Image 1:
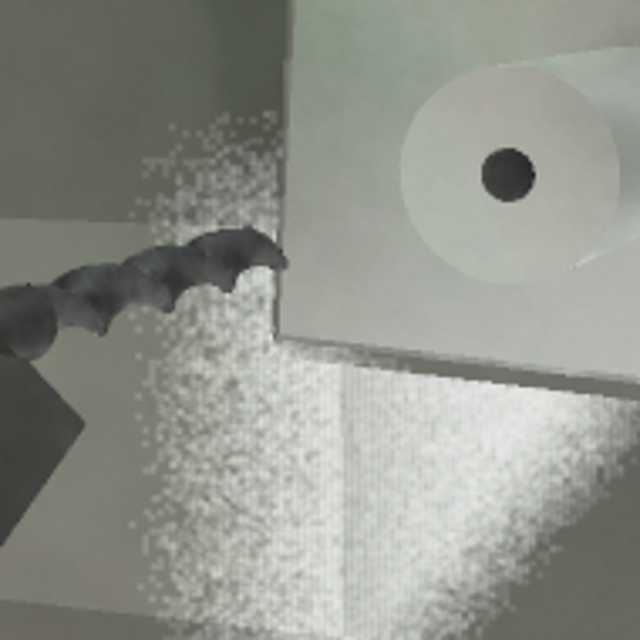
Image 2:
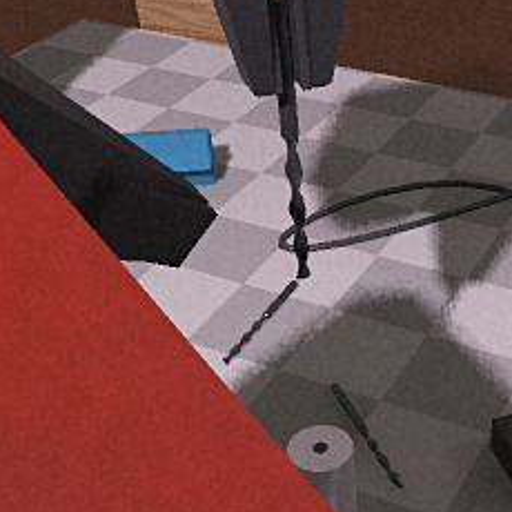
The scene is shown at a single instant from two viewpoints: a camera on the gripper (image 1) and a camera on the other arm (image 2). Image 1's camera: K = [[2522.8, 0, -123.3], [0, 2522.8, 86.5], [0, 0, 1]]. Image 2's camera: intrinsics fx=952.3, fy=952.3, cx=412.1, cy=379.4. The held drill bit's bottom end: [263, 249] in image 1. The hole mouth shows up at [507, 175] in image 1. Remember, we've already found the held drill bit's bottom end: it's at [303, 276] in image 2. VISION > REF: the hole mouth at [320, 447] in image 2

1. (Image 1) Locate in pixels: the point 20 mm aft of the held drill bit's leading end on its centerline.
[120, 293]
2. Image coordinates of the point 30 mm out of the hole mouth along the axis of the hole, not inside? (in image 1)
[385, 212]
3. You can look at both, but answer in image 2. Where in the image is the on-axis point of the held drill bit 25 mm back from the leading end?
[293, 165]
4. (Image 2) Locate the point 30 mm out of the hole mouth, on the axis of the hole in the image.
[311, 350]
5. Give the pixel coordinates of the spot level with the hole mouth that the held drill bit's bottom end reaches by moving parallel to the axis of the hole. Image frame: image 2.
[319, 450]
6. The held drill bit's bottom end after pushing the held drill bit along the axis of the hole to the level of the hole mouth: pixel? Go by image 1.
[497, 177]
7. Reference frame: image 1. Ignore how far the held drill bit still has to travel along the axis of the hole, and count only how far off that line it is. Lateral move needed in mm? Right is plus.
0.8 mm
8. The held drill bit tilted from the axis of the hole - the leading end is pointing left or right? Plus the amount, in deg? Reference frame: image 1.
0°
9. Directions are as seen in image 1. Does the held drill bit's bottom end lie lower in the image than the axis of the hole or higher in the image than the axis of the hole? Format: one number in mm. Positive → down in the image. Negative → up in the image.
+0.2
